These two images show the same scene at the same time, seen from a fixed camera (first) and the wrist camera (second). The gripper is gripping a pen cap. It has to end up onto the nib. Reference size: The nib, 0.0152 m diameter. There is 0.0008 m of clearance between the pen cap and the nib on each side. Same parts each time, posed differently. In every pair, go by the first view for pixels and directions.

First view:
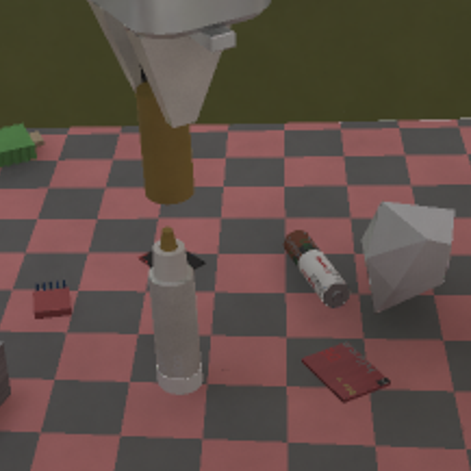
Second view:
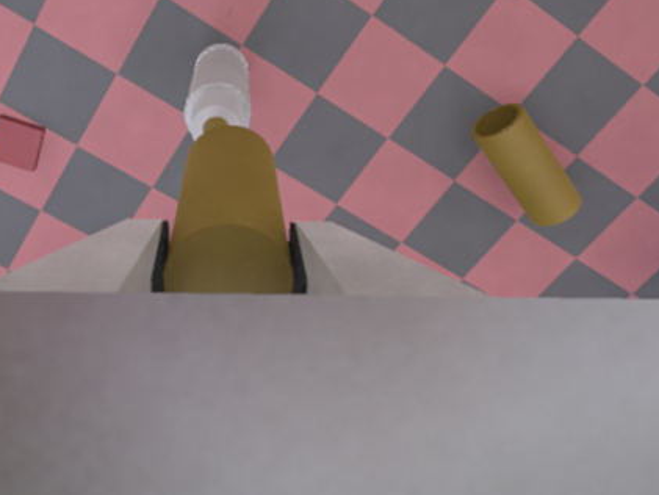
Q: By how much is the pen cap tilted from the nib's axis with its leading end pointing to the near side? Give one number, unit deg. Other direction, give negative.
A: 0
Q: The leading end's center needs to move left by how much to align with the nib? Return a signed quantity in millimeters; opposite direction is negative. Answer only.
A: +2.4
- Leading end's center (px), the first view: [169, 192]
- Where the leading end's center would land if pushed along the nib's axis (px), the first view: [173, 233]
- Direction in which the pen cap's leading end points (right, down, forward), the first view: [0.12, 0.91, 0.39]

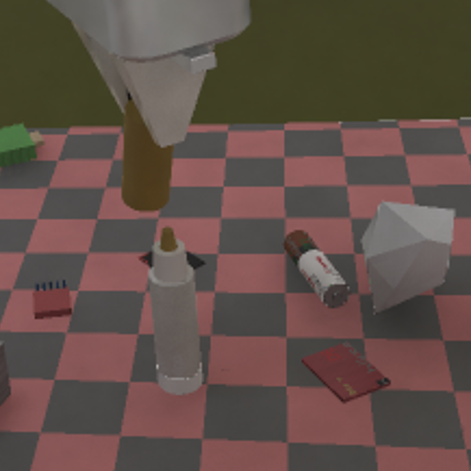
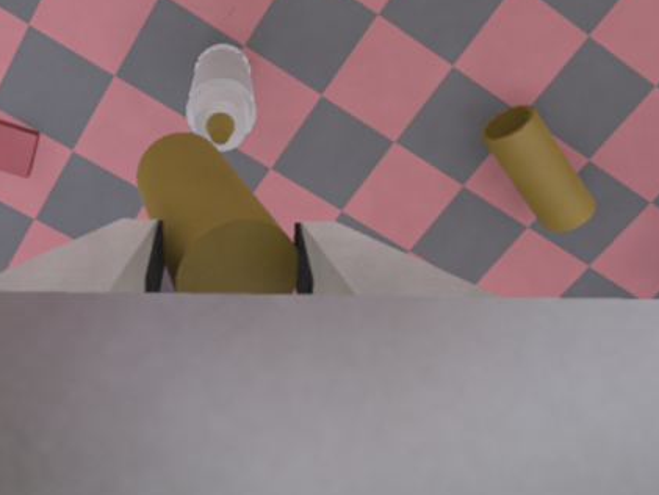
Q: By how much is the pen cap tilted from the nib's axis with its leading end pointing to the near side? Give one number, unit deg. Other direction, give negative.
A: -14
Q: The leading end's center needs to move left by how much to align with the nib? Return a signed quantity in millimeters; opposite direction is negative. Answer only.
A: -7.8
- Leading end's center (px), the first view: [145, 195]
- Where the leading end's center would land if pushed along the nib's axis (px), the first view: [148, 223]
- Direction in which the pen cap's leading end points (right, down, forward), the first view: [0.01, 0.80, 0.60]

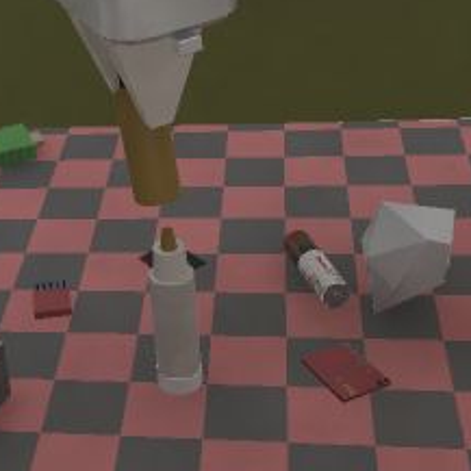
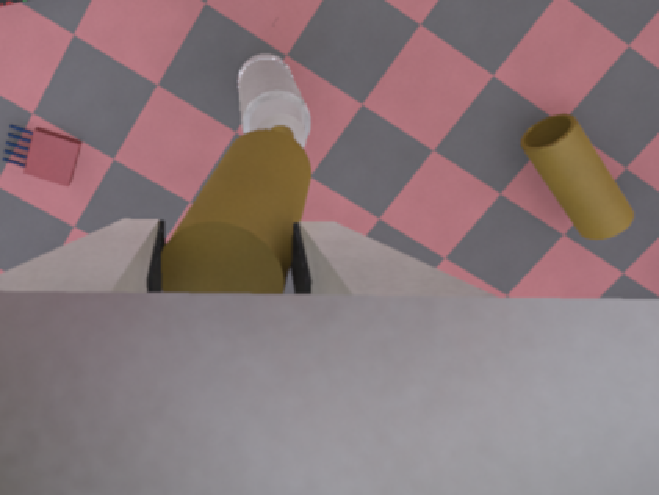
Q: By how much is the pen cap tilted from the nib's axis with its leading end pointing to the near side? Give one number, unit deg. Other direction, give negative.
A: +11
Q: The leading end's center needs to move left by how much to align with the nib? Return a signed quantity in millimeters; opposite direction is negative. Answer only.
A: -2.5
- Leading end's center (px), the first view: [158, 197]
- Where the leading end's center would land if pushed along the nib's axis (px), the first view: [160, 225]
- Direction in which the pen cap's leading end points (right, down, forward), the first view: [0.21, 0.96, 0.19]

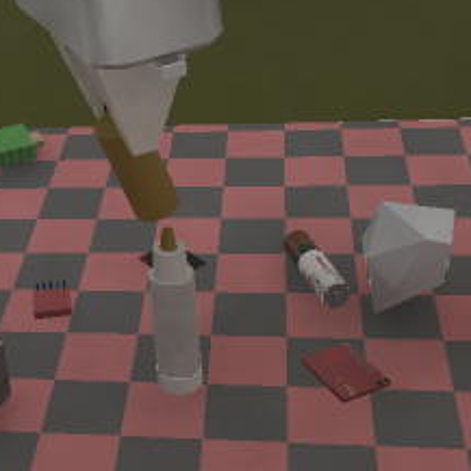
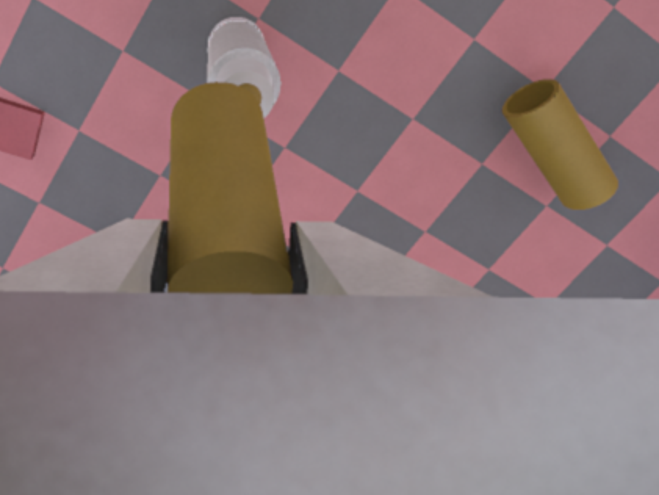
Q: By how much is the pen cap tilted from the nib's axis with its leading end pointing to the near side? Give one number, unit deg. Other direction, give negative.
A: -10
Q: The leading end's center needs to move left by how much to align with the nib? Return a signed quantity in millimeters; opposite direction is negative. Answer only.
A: -3.4
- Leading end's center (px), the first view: [156, 205]
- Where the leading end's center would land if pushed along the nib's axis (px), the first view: [158, 222]
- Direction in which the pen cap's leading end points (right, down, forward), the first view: [0.39, 0.78, 0.49]
